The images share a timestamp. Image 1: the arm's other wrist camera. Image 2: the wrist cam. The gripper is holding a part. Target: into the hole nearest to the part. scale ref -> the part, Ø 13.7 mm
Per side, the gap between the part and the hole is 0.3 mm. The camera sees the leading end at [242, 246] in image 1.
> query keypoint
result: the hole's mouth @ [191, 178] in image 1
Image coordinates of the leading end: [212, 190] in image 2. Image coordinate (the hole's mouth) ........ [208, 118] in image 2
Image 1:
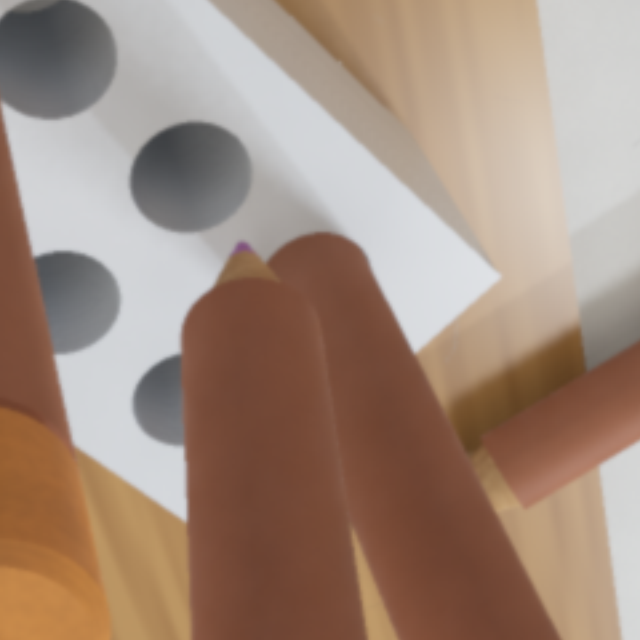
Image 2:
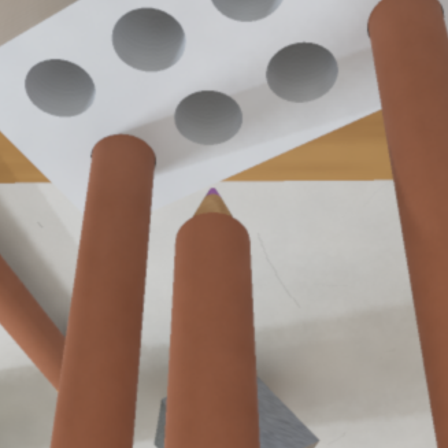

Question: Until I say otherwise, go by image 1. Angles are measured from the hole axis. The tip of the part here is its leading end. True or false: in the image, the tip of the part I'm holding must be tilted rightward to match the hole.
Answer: False
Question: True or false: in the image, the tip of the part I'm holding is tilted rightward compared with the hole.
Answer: True
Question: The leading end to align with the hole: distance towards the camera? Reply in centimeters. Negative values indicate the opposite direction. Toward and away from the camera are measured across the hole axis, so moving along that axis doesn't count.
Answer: -0.09
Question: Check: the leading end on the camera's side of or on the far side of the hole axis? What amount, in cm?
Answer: 0.09 cm to the camera's side
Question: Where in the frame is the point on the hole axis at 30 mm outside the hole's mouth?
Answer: [244, 316]
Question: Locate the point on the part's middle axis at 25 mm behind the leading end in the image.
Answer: [255, 385]
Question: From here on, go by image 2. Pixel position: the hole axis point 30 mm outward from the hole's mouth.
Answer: [206, 221]
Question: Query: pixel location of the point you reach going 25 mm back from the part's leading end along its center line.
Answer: [212, 271]
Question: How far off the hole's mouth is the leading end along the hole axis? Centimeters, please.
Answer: 1.90 cm
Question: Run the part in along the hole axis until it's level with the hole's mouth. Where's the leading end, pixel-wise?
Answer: [213, 127]
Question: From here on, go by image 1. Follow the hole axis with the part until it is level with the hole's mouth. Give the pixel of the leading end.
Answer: [208, 164]
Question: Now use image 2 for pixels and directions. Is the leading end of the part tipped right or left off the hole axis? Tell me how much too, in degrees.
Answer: 0°
